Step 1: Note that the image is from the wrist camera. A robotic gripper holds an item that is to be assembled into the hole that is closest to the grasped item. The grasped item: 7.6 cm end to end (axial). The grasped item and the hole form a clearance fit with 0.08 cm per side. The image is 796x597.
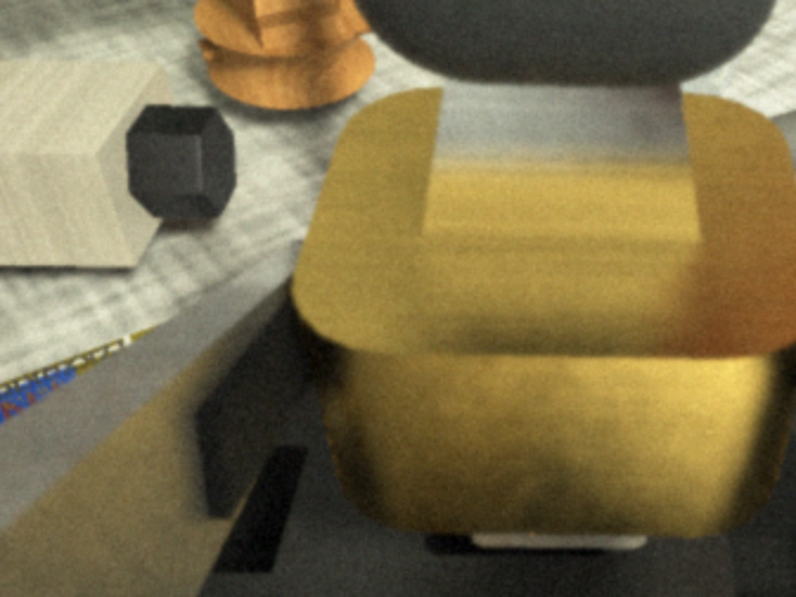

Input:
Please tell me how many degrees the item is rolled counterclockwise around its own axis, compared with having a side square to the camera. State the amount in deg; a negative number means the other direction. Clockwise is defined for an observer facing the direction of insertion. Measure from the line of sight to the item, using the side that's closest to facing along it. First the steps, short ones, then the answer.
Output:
Across its tip, its midline runs from (479, 503) to (639, 506)
Square to the camera, that would run from (479, 504) to (639, 505)
So it's rolled about 1° clockwise
Final answer: -1
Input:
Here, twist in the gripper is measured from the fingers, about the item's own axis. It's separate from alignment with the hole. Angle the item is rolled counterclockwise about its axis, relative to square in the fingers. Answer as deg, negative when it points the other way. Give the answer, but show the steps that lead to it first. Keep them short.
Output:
Across its tip, its midline runs from (479, 503) to (639, 506)
Square in the fingers, that would run from (479, 503) to (639, 506)
So it's rolled about 0°
Final answer: 0
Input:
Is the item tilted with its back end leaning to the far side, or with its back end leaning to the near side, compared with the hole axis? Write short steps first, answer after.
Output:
If it were straight, the item would be seen about 38° from end-on
It's seen about 34° from end-on
Its back end leans 38 - 34 = 4° to the near side, so its tip points to the far side
Final answer: Near side
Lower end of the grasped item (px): (559, 505)
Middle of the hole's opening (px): (521, 507)
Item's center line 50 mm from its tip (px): (563, 171)
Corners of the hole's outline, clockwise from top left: (437, 462), (610, 463), (612, 556), (423, 555)
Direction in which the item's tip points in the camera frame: [-0.03, 0.74, 0.67]
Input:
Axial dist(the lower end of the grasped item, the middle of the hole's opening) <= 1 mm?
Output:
Yes
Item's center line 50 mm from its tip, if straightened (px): (555, 151)
